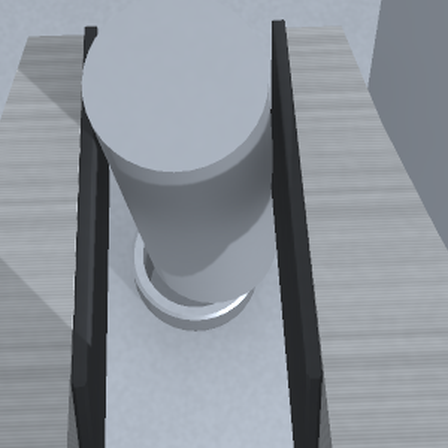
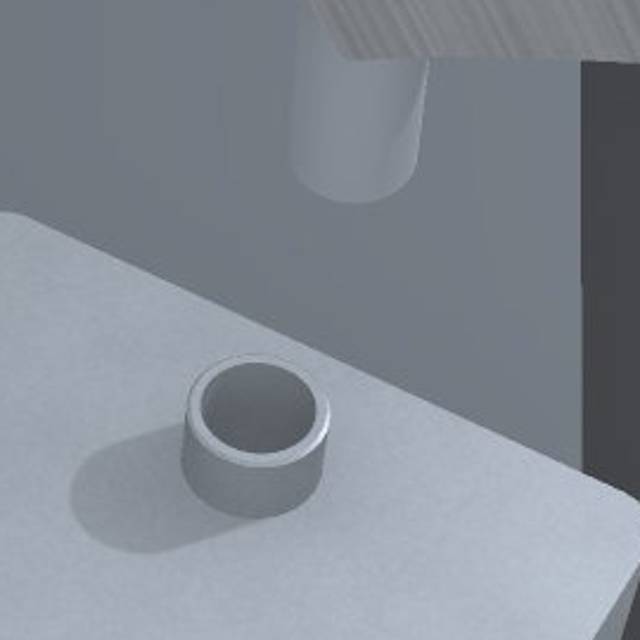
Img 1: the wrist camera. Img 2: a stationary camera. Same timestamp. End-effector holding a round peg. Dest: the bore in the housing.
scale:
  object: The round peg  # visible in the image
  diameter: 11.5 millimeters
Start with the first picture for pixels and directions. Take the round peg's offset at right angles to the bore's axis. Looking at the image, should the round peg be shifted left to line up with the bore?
Yes
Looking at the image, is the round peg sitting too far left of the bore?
No
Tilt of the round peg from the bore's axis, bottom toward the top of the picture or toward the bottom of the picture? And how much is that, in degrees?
Down, 1°
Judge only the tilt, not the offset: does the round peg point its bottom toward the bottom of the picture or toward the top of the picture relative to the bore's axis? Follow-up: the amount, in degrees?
Down, 1°
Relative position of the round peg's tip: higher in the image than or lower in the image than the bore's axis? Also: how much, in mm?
Lower, 5 mm
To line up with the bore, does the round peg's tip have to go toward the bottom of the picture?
No
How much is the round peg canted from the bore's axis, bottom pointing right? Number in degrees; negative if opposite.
+3
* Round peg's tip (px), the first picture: (212, 238)
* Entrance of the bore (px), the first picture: (195, 254)
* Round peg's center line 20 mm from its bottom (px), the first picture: (199, 182)
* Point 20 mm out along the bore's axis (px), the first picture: (193, 218)
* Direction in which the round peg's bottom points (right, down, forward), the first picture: [0.06, 0.33, 0.94]
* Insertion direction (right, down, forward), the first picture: [0.01, 0.30, 0.95]
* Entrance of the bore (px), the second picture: (258, 407)
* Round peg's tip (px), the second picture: (353, 154)
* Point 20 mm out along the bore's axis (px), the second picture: (274, 279)
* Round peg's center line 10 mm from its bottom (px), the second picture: (360, 80)
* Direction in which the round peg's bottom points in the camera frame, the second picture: [0.09, 0.55, 0.83]
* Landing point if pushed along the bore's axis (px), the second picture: (314, 409)
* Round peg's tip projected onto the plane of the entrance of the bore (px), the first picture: (211, 302)
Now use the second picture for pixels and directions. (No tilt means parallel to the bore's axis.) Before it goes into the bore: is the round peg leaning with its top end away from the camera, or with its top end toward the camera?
toward
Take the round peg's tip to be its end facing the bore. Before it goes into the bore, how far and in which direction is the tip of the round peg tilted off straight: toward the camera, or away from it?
3° away from the camera
